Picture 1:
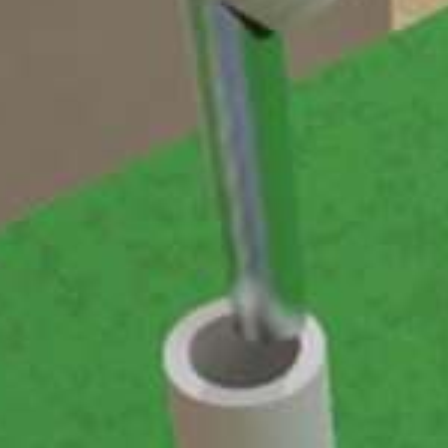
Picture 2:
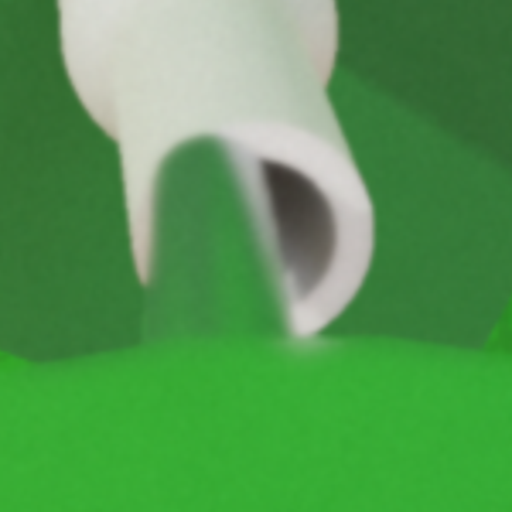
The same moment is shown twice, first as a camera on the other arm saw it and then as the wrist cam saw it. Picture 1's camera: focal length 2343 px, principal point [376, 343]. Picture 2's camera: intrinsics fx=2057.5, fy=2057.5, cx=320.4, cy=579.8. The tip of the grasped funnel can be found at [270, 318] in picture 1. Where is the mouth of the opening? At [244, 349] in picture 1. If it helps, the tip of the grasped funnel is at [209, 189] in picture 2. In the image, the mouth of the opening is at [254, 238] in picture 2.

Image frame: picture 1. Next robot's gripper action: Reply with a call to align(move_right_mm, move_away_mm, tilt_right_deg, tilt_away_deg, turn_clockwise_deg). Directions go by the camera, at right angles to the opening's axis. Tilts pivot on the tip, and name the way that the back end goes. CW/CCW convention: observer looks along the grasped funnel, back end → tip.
align(-2.4, -3.0, 1, -3, 0)
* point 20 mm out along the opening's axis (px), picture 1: [221, 156]
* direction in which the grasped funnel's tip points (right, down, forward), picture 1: [0.07, 0.76, 0.65]
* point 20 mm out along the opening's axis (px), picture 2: [295, 399]
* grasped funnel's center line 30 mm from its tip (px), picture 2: [227, 449]
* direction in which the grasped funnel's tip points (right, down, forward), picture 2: [-0.07, -0.52, 0.85]
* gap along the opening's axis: 0.3 mm
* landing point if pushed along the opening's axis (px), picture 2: [208, 187]
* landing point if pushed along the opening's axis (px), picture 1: [270, 321]
